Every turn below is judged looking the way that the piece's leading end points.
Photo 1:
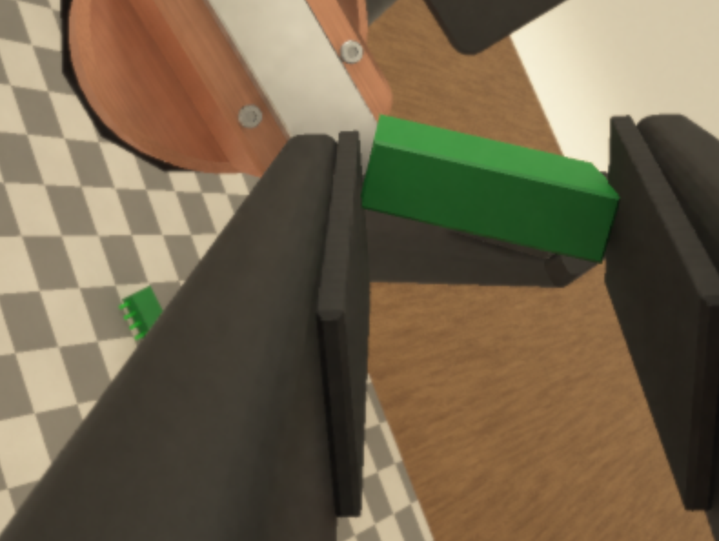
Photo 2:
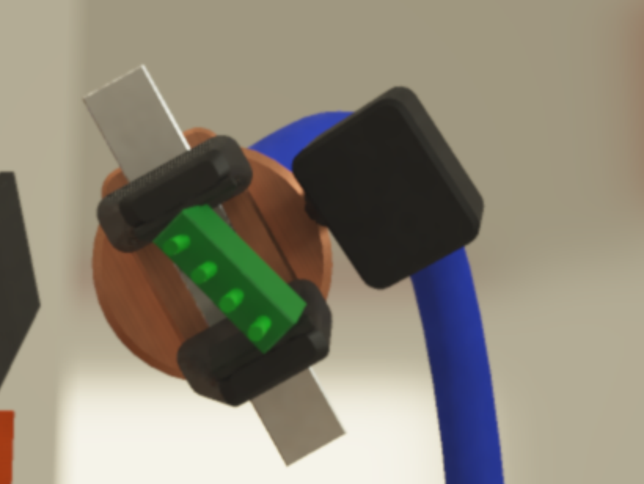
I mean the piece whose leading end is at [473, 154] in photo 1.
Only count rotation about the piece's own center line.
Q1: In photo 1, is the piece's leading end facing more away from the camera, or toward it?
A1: Away
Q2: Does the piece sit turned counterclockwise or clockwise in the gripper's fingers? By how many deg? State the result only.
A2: Clockwise, 16°
